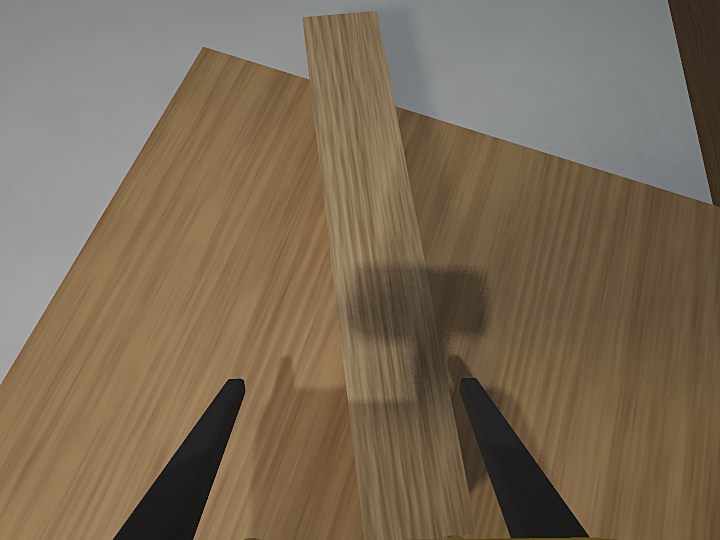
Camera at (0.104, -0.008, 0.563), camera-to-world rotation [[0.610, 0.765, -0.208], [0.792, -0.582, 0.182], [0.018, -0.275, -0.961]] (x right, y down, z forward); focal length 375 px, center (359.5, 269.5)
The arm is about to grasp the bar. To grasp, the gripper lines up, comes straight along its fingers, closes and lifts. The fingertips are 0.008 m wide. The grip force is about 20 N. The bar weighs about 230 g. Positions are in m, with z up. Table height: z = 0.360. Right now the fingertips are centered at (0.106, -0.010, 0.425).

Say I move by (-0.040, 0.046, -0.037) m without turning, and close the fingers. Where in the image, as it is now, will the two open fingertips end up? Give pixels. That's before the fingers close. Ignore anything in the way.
(300, 256) and (454, 257)

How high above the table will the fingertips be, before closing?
0.028 m

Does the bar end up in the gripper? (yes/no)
yes
